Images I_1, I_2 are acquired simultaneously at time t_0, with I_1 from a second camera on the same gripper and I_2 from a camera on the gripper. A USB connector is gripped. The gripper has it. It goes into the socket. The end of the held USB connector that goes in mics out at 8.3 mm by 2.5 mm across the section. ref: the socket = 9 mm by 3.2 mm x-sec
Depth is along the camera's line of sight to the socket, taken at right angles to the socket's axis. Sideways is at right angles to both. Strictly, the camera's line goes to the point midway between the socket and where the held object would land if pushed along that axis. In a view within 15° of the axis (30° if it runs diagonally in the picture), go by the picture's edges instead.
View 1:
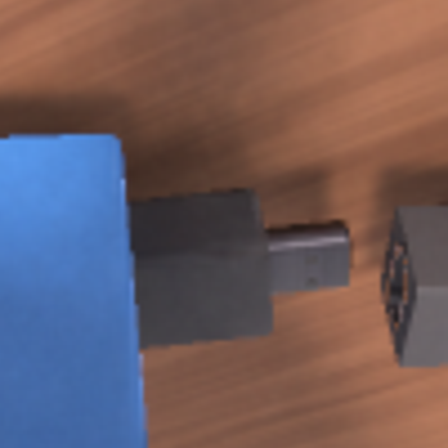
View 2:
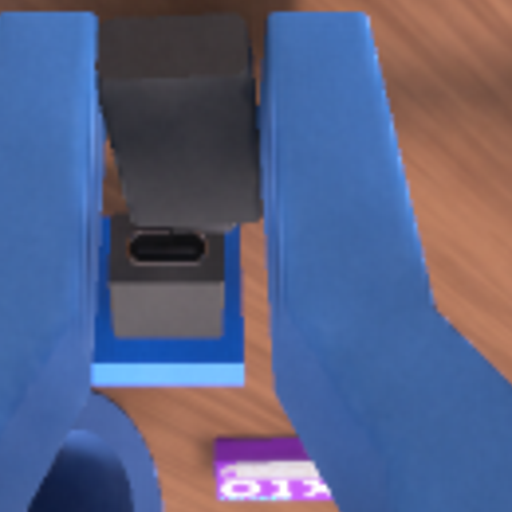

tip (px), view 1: (347,253)
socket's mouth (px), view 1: (397,286)
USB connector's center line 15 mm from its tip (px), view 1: (171,272)
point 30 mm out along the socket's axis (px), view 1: (48,292)
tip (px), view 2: (201,222)
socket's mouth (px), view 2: (166,247)
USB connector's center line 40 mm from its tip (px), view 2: (171,46)
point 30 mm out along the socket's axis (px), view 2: (163,114)
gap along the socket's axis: 4.4 mm
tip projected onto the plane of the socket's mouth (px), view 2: (201,239)
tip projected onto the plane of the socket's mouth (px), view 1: (400,252)
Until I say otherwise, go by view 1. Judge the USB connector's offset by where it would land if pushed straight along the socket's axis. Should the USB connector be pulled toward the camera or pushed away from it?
pushed
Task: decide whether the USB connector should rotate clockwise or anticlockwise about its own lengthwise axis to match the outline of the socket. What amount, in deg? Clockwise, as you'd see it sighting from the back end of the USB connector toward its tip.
0°
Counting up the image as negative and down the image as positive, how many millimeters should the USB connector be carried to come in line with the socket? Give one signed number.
+2.7 mm
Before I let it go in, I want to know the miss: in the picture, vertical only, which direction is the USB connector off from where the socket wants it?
Up
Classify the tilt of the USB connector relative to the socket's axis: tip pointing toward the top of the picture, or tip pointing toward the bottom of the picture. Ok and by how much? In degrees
up, 5°
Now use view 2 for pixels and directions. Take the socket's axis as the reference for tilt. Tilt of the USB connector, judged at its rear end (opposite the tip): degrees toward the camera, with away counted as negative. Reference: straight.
3°
